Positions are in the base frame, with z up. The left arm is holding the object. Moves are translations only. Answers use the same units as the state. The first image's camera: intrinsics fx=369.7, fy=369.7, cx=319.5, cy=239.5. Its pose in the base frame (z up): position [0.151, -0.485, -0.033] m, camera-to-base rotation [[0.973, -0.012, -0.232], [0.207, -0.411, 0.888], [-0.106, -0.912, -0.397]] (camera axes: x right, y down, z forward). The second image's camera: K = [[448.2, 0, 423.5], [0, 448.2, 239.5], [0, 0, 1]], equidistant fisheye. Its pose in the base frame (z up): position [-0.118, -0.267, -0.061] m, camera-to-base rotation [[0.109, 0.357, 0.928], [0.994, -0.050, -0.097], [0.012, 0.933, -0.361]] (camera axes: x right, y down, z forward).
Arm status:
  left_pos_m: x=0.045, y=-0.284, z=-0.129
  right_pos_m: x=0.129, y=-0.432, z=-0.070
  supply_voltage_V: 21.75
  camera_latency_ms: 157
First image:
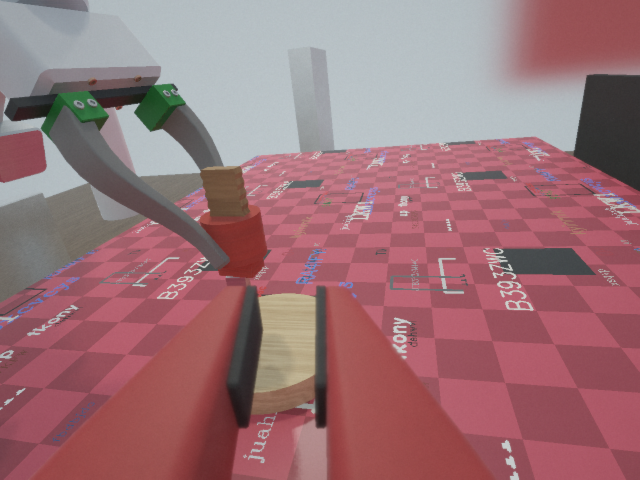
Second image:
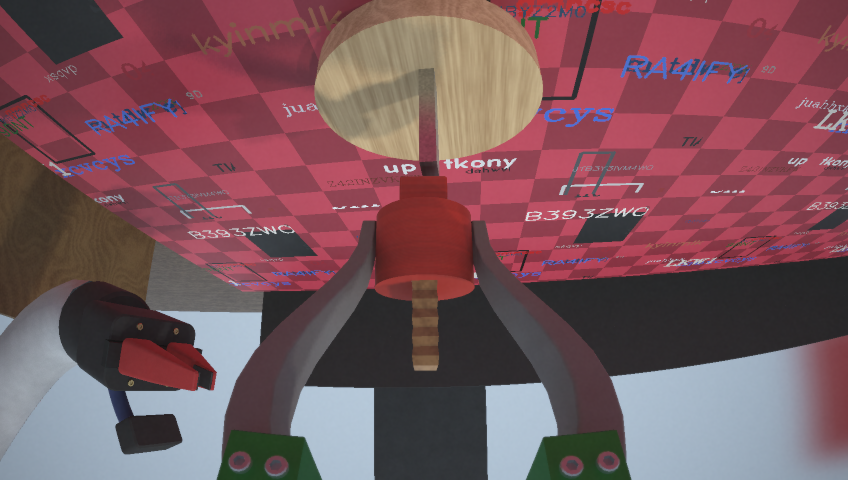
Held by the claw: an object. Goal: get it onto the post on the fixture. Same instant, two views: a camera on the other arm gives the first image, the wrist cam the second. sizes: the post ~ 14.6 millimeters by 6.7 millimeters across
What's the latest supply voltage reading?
21.75 V
